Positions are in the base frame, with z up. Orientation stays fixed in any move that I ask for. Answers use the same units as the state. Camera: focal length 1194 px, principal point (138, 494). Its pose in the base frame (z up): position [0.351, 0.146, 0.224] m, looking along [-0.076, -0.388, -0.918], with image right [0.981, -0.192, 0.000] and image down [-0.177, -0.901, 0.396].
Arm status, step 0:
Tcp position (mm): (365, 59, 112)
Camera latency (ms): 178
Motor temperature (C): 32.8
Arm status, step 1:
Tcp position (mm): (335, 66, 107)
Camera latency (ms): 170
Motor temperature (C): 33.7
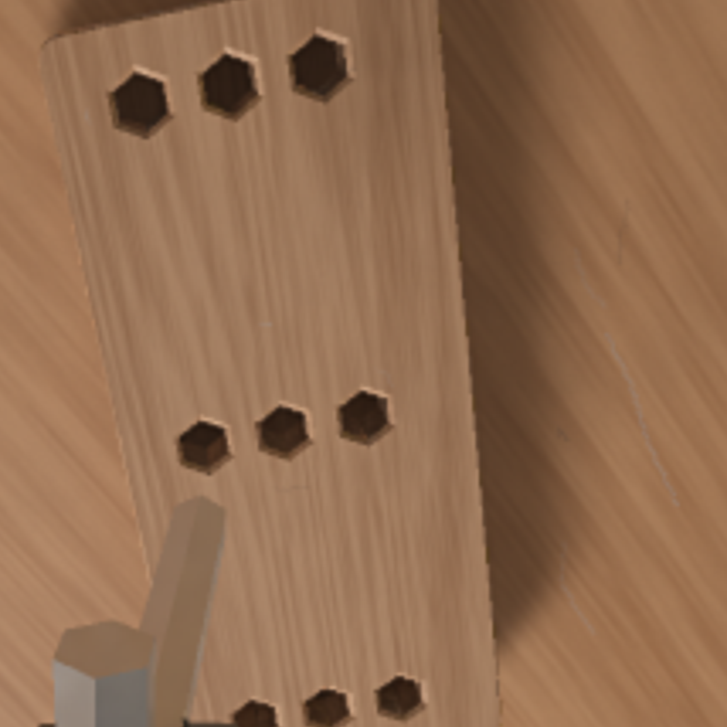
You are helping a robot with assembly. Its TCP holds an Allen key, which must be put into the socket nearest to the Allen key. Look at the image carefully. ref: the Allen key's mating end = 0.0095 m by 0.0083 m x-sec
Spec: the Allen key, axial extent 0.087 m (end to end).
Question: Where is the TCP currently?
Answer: (335, 66, 107)
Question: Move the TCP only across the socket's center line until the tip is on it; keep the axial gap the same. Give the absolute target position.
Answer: (337, 65, 107)
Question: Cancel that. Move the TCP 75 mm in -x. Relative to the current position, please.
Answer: (-75, 0, 0)
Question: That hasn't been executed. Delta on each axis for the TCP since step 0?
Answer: (-30, 7, -5)
